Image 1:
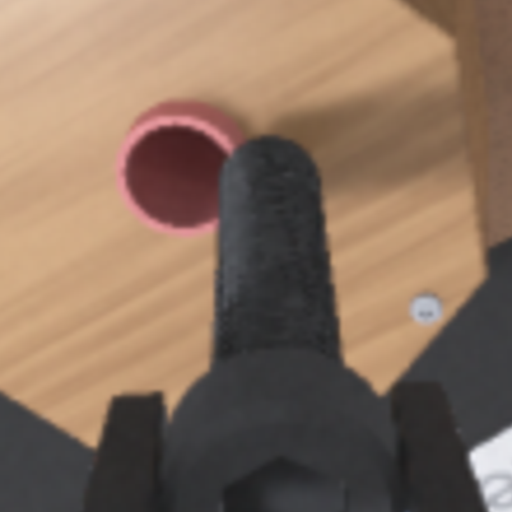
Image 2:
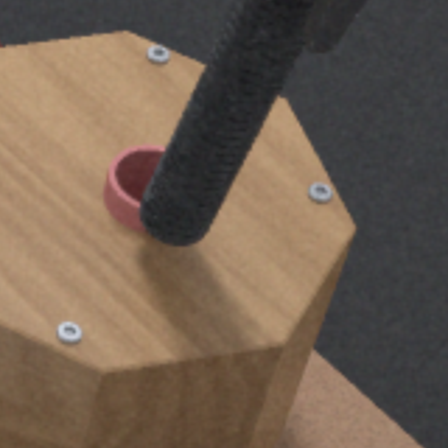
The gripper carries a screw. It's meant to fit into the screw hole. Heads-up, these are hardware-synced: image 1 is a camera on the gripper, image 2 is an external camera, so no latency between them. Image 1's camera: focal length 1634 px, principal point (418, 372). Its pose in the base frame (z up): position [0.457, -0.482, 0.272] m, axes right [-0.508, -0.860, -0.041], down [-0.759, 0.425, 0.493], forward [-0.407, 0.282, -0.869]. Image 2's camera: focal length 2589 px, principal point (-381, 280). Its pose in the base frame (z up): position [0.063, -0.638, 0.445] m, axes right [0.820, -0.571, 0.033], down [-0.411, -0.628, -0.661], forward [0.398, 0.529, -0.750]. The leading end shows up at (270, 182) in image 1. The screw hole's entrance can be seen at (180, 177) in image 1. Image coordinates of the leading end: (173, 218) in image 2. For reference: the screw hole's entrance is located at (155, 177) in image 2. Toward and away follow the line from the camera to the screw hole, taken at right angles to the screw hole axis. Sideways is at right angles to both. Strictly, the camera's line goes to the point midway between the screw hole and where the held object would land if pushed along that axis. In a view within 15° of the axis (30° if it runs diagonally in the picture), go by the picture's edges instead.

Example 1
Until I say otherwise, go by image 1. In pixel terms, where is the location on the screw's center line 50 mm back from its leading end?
(275, 311)
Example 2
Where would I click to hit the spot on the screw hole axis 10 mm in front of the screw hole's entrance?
(168, 203)
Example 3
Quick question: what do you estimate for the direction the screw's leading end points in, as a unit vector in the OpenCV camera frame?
[-0.09, -0.43, 0.90]
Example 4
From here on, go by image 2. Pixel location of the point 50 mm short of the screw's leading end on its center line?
(244, 74)
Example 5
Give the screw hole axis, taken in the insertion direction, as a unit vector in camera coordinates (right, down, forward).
[-0.03, 0.66, 0.75]
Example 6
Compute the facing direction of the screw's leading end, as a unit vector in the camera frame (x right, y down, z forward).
[-0.11, 0.55, 0.83]
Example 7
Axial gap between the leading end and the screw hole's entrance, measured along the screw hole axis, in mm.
2.4 mm
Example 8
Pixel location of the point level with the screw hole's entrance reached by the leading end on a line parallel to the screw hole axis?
(171, 226)
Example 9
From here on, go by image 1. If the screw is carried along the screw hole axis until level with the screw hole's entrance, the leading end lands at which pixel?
(271, 176)
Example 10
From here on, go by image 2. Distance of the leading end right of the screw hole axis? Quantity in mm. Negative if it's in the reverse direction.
6.1
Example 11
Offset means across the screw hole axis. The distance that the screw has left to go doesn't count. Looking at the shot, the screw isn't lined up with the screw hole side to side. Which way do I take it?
Left
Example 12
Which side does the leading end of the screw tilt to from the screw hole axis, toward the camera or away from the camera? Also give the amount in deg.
away, 6 degrees
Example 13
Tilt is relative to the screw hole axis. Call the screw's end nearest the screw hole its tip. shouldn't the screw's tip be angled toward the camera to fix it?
yes
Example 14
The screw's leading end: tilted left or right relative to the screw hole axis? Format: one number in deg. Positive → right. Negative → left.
-7
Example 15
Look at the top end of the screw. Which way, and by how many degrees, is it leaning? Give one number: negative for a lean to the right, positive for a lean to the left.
-7°
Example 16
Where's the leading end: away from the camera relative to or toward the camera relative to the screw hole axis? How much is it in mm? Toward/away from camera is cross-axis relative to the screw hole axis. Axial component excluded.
toward, 13.1 mm
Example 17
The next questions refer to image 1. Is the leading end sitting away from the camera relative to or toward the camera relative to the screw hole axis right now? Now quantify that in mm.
toward, 5.8 mm
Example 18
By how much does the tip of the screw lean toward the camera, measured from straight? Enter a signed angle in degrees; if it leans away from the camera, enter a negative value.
-6°
